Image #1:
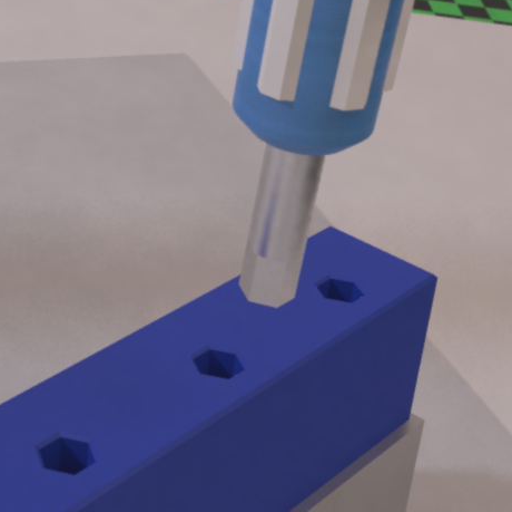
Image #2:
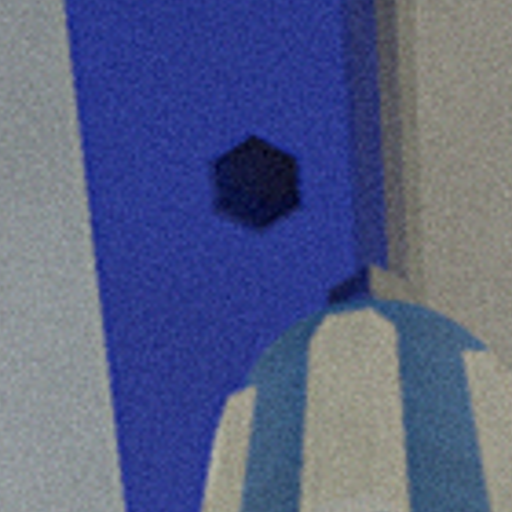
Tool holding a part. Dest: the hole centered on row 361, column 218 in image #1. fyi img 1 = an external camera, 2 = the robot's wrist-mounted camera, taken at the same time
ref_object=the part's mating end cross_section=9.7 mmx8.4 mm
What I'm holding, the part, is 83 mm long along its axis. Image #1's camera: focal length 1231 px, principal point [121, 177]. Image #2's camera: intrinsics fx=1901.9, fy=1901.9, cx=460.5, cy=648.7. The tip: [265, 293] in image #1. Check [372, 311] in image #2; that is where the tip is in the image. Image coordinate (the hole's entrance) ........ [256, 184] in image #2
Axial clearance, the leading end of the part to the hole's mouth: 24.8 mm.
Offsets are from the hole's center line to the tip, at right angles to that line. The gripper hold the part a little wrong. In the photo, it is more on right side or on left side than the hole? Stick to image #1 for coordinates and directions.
Right side

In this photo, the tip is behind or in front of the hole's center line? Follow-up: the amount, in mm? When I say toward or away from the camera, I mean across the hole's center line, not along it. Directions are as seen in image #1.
13 mm in front

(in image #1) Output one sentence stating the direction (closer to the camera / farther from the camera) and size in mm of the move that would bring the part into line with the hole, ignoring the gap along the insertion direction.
Move it 13 mm farther from the camera.

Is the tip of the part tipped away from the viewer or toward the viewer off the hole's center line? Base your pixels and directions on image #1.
Away

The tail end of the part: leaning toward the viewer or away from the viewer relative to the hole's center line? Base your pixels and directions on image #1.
Toward

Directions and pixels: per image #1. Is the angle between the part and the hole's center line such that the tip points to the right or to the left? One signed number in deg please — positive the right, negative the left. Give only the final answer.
-4

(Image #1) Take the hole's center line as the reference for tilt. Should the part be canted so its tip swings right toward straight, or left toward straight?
Right

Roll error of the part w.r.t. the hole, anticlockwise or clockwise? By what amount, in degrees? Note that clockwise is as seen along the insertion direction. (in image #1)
0°
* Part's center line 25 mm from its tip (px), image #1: [291, 167]
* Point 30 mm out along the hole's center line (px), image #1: [233, 224]
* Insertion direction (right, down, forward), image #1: [-0.05, 0.89, 0.46]
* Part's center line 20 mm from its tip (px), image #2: [375, 378]
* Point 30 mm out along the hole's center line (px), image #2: [218, 260]
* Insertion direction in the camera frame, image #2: [0.02, -0.45, 0.89]
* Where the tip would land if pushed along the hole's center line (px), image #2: [387, 244]
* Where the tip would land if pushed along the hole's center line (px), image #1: [251, 409]

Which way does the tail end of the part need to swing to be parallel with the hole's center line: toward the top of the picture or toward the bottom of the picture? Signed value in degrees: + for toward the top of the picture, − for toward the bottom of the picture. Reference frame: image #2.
0

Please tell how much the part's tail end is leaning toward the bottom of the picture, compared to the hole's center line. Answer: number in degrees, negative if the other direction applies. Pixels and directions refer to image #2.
0

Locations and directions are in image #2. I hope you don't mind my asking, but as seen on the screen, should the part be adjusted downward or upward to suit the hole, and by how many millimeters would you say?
Upward, 6 mm

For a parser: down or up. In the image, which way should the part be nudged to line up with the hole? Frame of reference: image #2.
up
